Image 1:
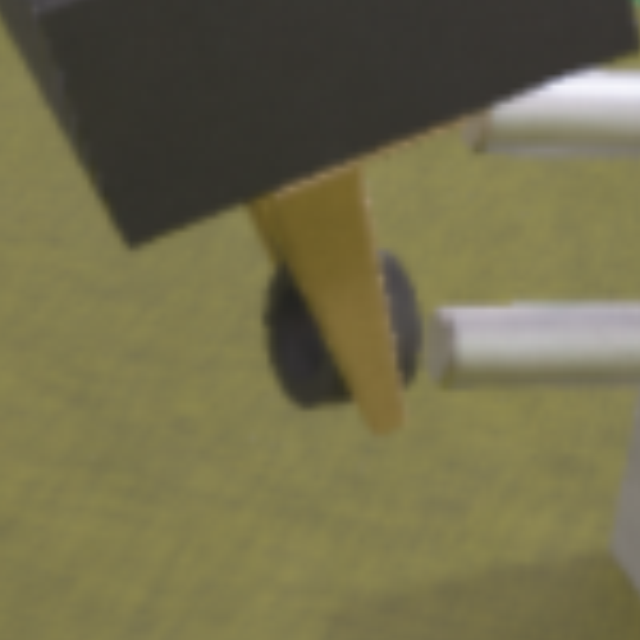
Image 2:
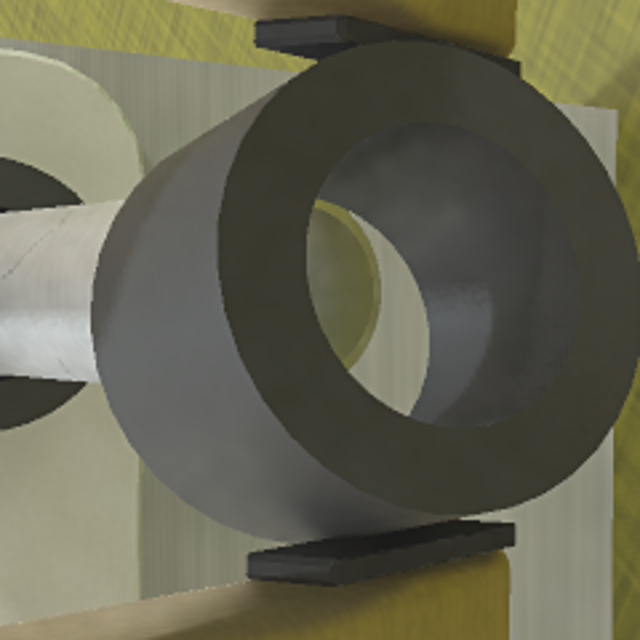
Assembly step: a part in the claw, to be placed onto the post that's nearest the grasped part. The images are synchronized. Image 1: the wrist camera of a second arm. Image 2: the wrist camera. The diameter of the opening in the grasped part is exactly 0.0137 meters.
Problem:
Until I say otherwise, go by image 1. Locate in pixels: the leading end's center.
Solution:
(384, 323)
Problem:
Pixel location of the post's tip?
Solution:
(435, 347)
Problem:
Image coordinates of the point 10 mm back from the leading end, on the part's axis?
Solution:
(321, 330)
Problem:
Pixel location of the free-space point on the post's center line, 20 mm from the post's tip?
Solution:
(299, 350)
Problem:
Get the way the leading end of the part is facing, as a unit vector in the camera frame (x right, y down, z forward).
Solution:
[0.88, -0.18, 0.44]
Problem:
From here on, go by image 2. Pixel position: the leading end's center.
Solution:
(307, 330)
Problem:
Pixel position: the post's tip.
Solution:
(294, 291)
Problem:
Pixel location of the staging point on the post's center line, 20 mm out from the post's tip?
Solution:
(502, 289)
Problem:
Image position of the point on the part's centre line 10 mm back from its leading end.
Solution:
(411, 289)
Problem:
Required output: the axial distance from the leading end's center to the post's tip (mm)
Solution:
7.4 mm
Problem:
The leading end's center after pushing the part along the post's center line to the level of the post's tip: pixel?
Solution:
(240, 328)
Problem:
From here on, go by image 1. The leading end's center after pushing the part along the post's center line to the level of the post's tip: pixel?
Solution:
(434, 322)
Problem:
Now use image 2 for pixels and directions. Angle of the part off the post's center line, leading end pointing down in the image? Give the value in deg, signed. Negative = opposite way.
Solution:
11
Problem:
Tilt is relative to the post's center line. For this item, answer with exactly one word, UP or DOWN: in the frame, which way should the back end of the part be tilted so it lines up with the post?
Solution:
DOWN
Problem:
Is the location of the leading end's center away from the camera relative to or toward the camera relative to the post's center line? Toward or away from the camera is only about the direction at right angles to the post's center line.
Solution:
Toward
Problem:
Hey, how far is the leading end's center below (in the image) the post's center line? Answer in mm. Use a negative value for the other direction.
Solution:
2.0
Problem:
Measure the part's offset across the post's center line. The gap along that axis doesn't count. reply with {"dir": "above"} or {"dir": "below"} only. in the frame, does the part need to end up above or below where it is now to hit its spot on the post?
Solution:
{"dir": "above"}
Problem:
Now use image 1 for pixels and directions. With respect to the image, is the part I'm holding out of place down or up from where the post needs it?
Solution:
up
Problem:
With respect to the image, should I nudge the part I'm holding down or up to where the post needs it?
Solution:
down
